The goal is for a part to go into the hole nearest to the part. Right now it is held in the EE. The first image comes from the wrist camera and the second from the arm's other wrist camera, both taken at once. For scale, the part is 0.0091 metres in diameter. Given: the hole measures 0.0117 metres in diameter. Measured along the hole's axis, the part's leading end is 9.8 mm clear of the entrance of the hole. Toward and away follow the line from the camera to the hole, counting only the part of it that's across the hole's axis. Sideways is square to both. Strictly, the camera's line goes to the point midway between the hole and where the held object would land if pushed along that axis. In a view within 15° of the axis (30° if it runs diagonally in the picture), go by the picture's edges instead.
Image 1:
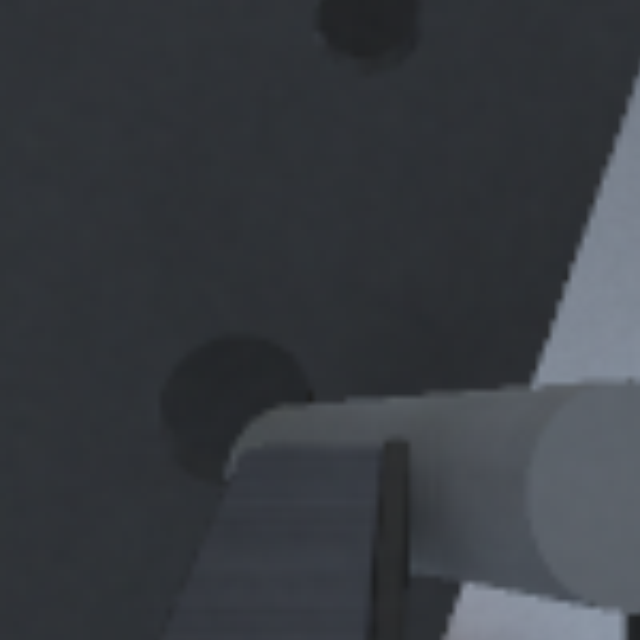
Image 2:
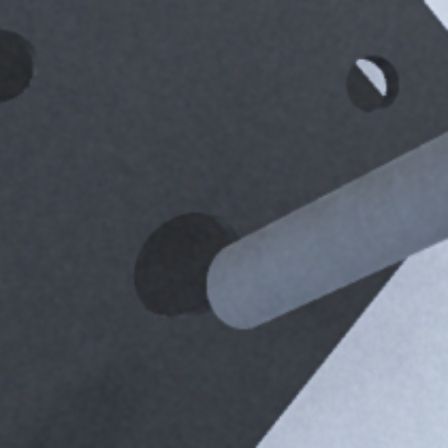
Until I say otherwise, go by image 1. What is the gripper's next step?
Tilt the part's back end 10° left and 25° away from the camera, pivoting on its tip. Shift the part 3.6 mm left. Then push it straight in.
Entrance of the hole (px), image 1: (236, 410)
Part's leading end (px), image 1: (290, 475)
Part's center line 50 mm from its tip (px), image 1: (478, 485)
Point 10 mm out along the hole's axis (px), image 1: (239, 477)
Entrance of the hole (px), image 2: (190, 264)
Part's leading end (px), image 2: (244, 284)
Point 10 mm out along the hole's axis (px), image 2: (216, 270)
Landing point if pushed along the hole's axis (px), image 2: (217, 278)
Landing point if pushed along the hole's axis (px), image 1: (284, 410)
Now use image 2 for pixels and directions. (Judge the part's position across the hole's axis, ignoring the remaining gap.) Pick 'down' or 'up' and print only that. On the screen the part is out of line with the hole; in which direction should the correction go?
up
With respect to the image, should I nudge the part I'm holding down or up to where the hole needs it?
up
